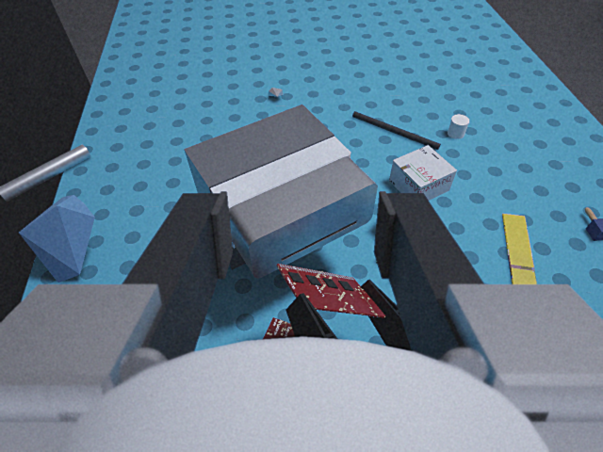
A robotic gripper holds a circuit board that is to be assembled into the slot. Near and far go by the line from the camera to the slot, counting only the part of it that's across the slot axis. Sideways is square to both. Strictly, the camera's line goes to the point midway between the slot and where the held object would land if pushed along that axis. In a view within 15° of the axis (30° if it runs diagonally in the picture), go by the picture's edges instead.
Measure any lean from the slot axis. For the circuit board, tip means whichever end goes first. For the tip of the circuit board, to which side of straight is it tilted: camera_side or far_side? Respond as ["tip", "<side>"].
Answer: ["tip", "far_side"]
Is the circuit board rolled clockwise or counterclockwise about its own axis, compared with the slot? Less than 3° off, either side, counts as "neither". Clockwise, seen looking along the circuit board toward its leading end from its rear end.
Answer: clockwise
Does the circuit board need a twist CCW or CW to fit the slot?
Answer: It needs a 37° twist CCW.
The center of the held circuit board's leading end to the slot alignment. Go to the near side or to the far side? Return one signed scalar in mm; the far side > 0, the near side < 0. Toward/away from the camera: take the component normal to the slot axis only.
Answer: 9.6
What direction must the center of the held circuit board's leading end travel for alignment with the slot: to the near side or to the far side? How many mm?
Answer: far side, 9.6 mm
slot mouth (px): x=320, y=240
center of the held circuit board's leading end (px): x=316, y=271
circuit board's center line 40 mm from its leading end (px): x=343, y=307
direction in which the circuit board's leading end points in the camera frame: [-0.39, -0.48, 0.79]
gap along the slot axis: 23.8 mm
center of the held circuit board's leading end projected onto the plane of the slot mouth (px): x=299, y=248
